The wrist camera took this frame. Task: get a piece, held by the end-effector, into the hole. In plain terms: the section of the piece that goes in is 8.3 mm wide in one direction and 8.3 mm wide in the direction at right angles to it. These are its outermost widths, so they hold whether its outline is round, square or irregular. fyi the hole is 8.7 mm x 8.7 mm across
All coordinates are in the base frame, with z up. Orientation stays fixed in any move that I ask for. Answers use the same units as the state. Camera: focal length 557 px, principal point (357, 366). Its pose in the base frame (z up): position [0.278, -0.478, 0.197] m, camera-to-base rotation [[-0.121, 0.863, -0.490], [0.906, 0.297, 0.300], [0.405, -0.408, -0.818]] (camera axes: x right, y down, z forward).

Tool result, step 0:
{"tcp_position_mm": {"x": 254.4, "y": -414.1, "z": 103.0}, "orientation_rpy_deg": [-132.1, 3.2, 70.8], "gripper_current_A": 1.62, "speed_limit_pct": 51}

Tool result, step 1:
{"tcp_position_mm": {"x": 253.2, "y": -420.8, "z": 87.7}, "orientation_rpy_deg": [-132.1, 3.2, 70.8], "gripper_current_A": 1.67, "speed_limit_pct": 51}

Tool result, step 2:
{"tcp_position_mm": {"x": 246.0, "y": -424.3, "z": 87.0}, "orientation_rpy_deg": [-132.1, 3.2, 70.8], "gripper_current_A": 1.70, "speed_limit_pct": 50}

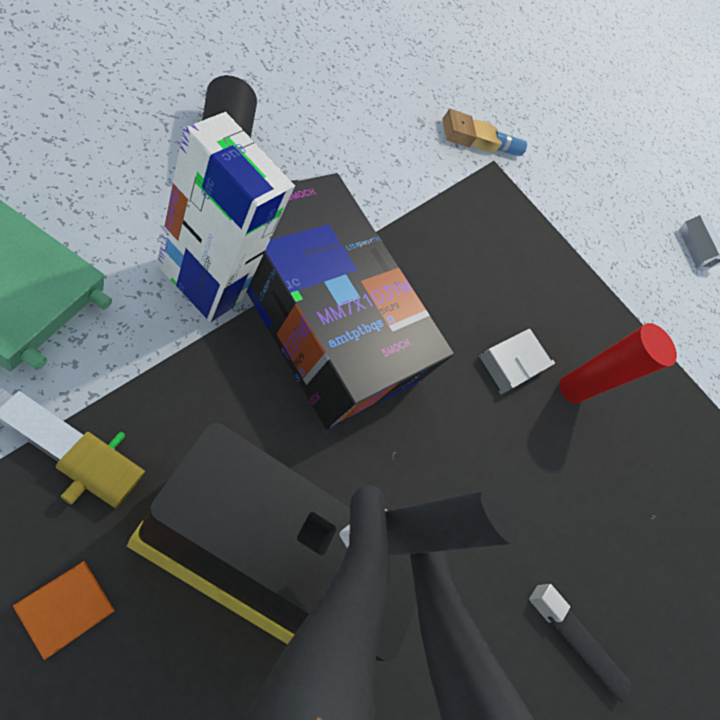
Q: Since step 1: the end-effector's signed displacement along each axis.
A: {"x": -7.2, "y": -3.5, "z": -0.7}

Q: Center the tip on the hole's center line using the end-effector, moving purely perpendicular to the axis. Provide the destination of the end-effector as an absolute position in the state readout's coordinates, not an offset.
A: {"x": 243.1, "y": -429.3, "z": 87.0}
